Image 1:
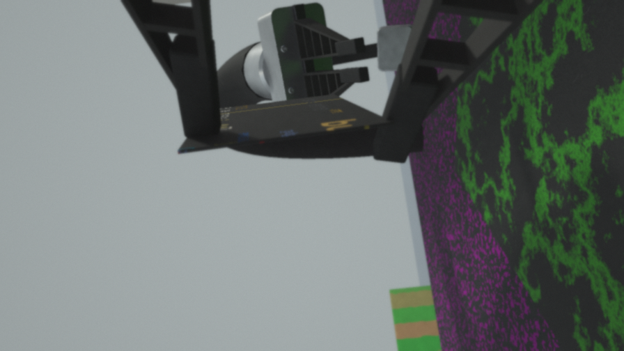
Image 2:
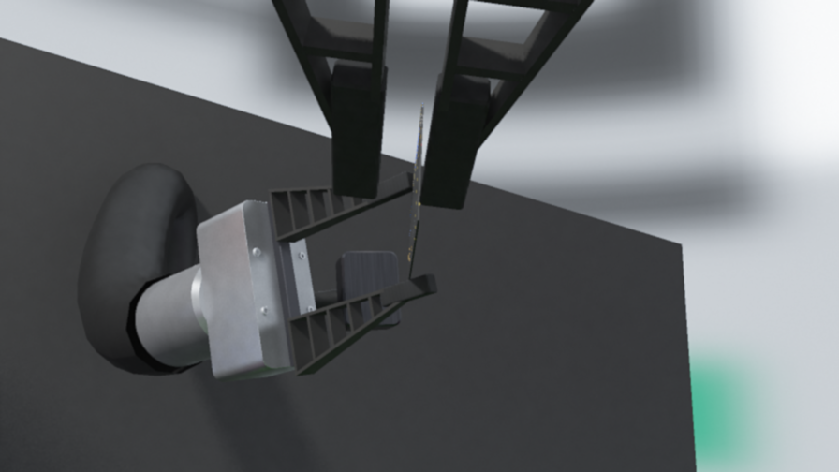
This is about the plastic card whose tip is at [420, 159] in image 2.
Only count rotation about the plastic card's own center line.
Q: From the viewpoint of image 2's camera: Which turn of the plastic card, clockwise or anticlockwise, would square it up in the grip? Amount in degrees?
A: 14° anticlockwise
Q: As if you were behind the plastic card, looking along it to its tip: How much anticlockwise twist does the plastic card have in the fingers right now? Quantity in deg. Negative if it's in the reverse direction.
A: 14
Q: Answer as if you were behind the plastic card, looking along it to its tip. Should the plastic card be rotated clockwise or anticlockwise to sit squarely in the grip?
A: clockwise
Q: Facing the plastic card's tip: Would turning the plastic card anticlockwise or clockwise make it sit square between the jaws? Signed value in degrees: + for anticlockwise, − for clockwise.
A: 14
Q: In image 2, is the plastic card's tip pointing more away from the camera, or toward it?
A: toward
